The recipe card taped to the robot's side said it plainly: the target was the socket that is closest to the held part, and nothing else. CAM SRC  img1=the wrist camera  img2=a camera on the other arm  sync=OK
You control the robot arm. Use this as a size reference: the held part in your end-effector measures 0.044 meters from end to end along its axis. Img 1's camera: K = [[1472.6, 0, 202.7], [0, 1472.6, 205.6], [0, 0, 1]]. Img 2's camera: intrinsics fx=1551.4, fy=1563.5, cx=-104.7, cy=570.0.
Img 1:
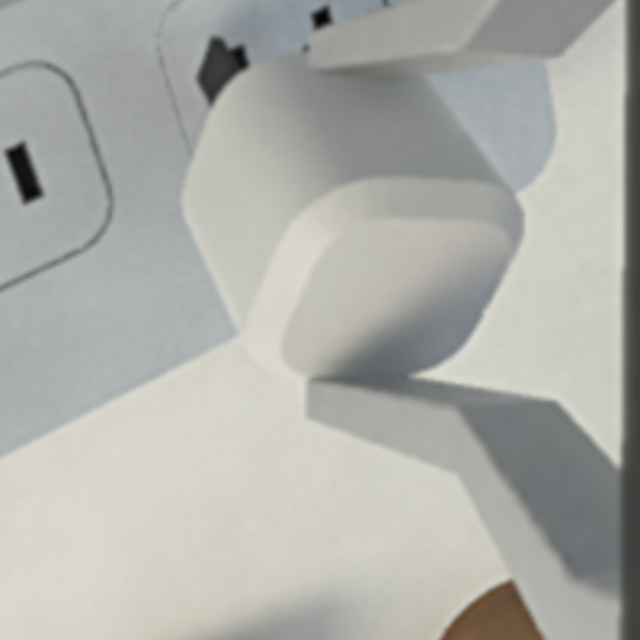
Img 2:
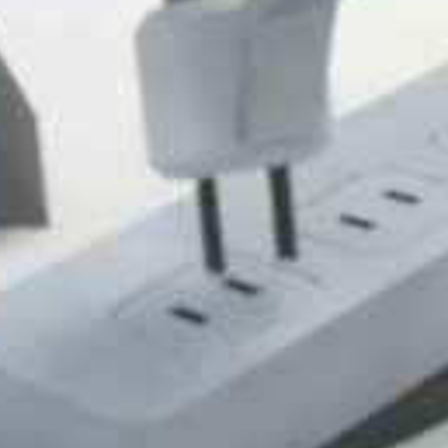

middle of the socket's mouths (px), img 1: (284, 55)
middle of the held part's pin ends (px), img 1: (254, 60)
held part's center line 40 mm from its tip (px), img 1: (383, 277)
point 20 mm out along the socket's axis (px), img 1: (366, 92)
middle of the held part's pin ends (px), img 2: (252, 266)
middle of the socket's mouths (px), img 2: (215, 300)
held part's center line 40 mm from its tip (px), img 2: (225, 20)
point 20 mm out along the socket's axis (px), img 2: (211, 190)
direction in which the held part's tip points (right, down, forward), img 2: [0.17, 0.95, 0.25]
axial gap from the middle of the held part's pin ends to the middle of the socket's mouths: 5 mm
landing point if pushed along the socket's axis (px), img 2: (252, 292)
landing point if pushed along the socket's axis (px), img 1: (237, 52)
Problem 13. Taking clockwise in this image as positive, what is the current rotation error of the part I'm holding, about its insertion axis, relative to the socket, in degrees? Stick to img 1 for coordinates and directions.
+26.9°
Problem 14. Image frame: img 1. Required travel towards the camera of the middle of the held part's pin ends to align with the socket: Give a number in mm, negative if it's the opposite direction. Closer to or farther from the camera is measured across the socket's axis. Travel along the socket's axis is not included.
-6
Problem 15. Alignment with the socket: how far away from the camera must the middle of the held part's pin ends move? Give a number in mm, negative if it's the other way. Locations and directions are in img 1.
6
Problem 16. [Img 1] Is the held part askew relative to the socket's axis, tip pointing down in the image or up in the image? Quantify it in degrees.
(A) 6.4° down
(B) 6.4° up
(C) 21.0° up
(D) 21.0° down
C
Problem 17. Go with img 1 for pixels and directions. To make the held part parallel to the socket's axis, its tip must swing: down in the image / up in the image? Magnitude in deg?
down, 21.0°
